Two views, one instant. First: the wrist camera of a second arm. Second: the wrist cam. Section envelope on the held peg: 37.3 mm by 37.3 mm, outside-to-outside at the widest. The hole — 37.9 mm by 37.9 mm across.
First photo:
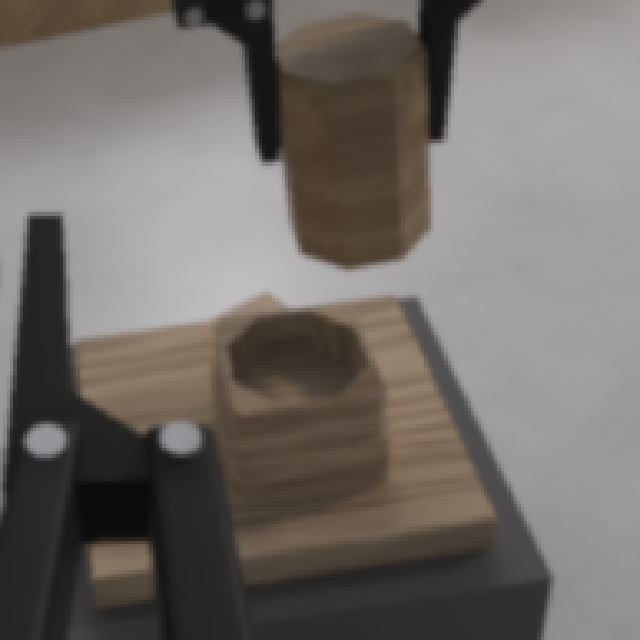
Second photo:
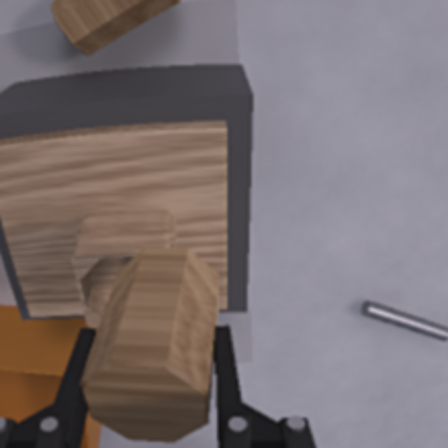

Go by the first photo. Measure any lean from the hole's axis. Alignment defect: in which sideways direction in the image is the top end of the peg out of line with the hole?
Left

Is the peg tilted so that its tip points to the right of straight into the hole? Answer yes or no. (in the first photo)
yes

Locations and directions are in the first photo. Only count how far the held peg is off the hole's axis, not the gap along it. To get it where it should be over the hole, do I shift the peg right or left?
left

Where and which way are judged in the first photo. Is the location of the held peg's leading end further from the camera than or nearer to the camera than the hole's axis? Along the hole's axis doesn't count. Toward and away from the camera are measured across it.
further
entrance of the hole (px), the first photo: [296, 355]
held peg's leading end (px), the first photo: [359, 229]
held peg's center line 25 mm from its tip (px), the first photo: [353, 155]
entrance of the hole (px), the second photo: [124, 292]
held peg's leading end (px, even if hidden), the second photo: [169, 287]
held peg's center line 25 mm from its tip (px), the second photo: [160, 332]
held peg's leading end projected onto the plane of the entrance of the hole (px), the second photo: [172, 251]
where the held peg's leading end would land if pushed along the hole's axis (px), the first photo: [358, 299]

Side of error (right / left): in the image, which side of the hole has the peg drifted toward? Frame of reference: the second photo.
Right
